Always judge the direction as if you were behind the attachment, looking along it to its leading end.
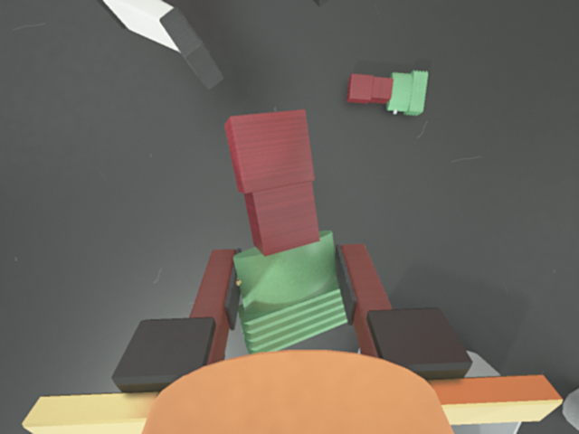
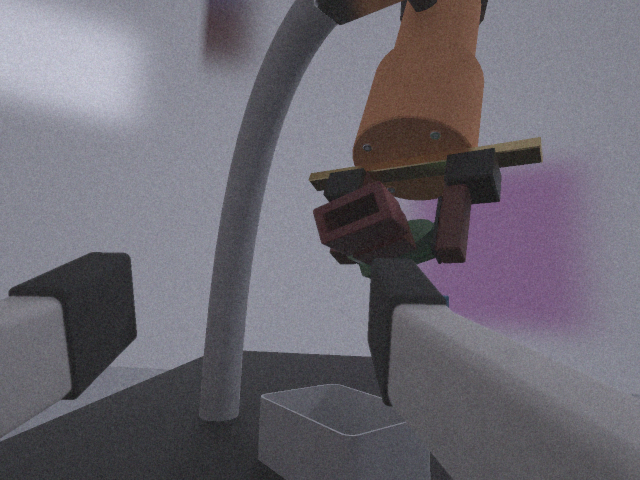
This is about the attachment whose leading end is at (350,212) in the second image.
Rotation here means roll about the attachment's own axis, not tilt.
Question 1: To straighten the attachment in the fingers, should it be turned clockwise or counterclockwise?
Counterclockwise
